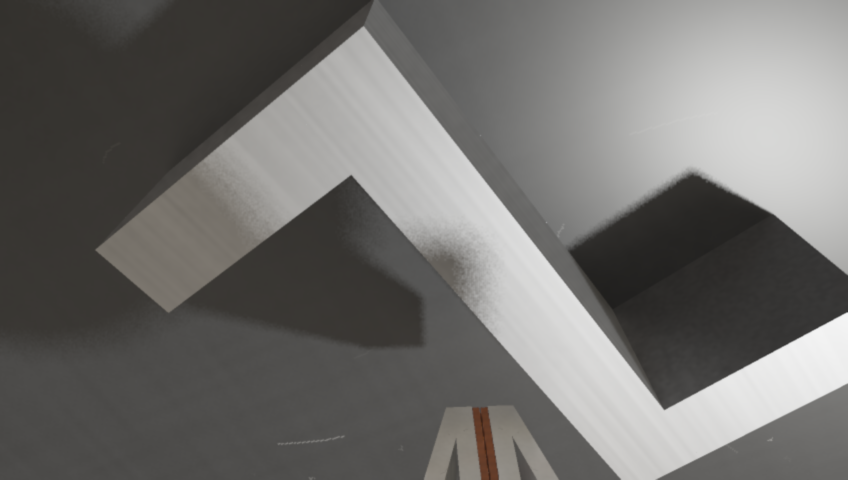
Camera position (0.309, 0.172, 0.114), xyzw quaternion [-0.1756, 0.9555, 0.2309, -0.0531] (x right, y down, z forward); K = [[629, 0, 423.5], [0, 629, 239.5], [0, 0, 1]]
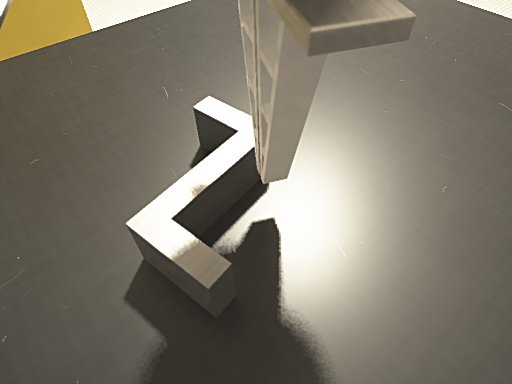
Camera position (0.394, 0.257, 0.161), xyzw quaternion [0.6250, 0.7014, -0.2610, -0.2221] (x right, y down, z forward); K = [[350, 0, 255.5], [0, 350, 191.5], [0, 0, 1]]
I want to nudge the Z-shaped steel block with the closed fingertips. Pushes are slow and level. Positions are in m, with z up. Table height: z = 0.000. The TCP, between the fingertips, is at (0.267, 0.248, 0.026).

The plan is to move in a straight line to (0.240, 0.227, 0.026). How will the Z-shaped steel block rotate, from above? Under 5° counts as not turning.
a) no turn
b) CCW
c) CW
b
